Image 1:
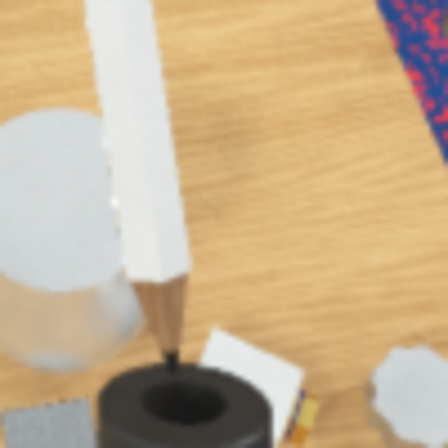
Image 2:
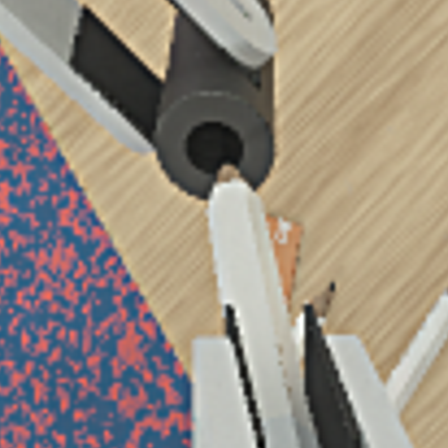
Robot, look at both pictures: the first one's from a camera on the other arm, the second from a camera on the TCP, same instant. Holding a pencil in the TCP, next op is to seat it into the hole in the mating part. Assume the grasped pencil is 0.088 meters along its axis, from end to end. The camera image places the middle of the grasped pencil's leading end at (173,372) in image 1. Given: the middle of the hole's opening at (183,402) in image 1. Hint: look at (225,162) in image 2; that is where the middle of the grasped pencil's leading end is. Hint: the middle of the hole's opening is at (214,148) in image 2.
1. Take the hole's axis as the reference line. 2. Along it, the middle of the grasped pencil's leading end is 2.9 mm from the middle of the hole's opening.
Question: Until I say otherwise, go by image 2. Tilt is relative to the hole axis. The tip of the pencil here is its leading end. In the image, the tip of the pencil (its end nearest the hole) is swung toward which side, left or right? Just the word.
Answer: left

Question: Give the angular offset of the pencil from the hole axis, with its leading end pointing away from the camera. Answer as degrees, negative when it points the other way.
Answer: 4

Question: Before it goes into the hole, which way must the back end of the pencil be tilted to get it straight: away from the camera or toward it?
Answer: The back end must be tilted 4° away from the camera.
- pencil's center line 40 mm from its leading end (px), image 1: (128,77)
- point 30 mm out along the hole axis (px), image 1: (182,179)
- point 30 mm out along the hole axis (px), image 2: (206,249)
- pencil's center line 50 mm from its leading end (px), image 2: (260,340)
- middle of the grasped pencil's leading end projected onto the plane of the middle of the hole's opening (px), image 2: (226,153)
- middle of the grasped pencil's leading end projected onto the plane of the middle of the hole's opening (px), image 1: (173,394)
